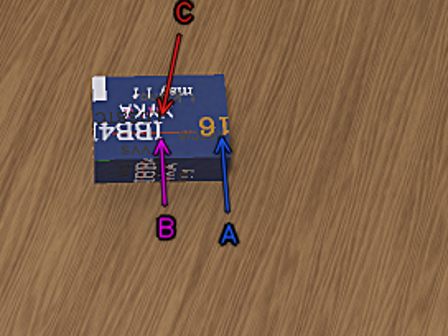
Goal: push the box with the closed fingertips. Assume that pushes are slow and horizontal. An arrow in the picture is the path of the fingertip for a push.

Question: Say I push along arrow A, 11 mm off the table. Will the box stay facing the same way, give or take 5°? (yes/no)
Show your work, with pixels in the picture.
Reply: The push goes from [227, 211] to [221, 138].
In the picture, it goes mostly up.
The center of mass is at [159, 129]. Projected to the push's height, it's at [158, 133].
The push's line passes right of the center of mass.
Pushing up, right of the center of mass, turns it counterclockwise.
Answer: no
